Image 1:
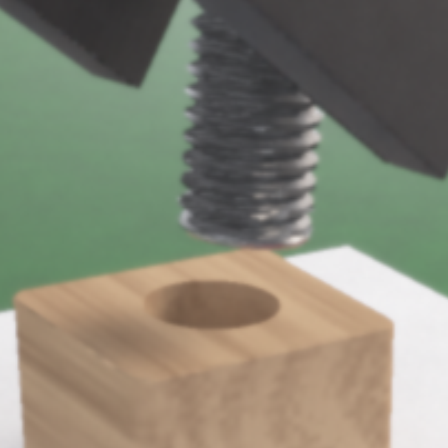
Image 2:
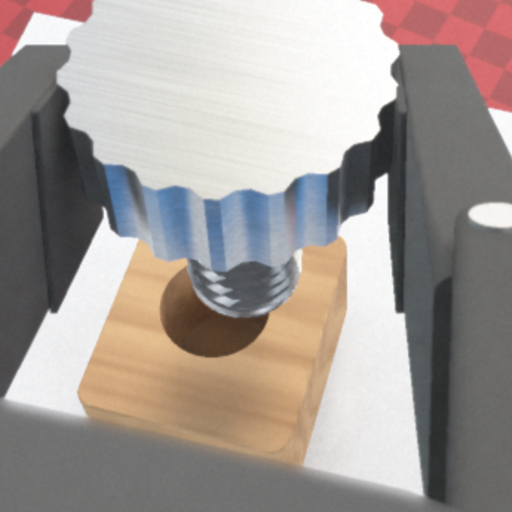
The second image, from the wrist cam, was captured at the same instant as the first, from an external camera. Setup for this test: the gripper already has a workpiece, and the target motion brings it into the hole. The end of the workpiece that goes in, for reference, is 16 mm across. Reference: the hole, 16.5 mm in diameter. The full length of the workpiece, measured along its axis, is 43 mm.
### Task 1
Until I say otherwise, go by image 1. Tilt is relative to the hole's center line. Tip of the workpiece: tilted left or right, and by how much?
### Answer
Left by 5°

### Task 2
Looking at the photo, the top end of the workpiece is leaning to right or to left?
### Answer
right

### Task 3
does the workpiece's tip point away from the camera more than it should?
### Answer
no

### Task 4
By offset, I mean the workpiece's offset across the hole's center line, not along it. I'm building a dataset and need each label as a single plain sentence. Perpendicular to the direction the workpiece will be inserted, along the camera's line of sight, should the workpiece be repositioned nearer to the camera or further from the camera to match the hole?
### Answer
It should be repositioned further from the camera.
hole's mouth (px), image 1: (212, 304)
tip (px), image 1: (244, 231)
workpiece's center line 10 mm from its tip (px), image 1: (251, 148)
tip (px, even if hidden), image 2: (245, 272)
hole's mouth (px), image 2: (215, 306)
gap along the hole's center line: 10 mm
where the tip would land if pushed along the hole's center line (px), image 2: (250, 304)
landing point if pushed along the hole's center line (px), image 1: (244, 315)

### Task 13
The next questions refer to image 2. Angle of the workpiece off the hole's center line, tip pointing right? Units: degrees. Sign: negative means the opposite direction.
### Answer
-3

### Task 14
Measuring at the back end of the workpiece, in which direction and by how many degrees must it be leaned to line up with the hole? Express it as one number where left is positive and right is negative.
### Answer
+3°
